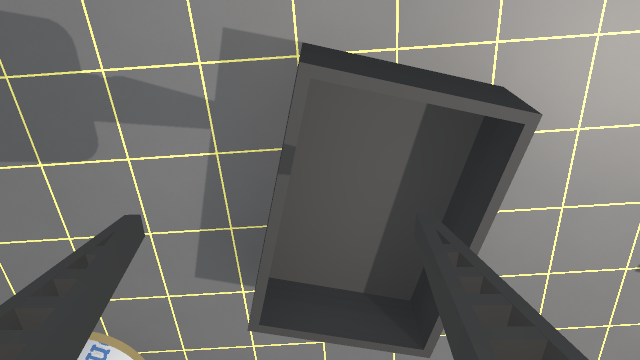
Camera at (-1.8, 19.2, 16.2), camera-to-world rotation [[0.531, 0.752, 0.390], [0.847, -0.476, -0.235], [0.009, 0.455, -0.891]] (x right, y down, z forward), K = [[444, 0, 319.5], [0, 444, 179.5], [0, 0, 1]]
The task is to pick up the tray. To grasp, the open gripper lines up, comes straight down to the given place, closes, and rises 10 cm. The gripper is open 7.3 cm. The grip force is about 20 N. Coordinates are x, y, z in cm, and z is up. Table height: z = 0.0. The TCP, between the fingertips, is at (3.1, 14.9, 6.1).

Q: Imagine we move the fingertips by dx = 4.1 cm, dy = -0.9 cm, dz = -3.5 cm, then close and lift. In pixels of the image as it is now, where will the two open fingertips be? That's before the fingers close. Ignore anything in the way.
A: (231, 262) and (424, 261)

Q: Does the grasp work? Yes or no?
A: Yes
